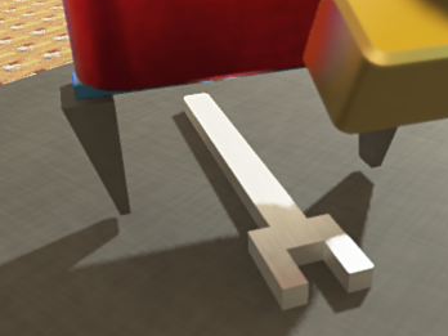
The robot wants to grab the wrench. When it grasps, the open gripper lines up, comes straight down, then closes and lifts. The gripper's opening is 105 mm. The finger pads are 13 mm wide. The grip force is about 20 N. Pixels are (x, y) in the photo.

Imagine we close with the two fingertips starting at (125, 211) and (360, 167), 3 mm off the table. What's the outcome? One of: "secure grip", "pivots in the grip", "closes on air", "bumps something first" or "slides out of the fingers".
secure grip
